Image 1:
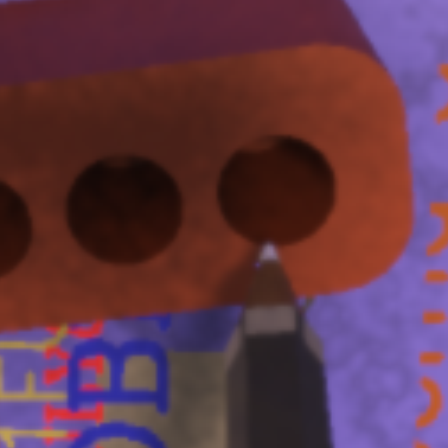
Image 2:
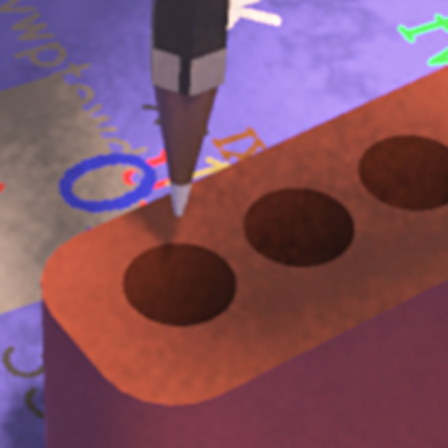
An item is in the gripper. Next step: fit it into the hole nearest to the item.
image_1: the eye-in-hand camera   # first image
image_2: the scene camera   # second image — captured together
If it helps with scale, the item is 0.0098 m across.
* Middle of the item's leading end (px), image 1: [268, 248]
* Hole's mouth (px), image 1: [276, 191]
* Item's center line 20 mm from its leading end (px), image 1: [273, 337]
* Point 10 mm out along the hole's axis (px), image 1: [285, 222]
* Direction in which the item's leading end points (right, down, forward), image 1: [0.10, -0.36, 0.93]
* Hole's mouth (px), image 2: [179, 283]
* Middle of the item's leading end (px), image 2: [178, 213]
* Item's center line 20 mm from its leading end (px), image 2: [186, 80]
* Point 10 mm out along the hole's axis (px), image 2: [181, 227]
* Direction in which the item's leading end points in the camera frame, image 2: [-0.03, 0.80, 0.60]
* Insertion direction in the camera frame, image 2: [0.00, 0.73, 0.68]
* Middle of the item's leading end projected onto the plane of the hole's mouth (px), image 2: [177, 259]
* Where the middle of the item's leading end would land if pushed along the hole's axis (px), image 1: [262, 222]
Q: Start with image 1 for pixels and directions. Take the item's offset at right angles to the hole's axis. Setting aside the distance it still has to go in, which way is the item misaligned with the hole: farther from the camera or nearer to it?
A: Farther
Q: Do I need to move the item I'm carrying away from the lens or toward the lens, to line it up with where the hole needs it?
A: I need to move it toward the lens.
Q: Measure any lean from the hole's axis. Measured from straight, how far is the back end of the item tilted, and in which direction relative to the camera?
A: 4°, away from the camera
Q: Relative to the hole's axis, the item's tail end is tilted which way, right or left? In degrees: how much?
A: 5° left
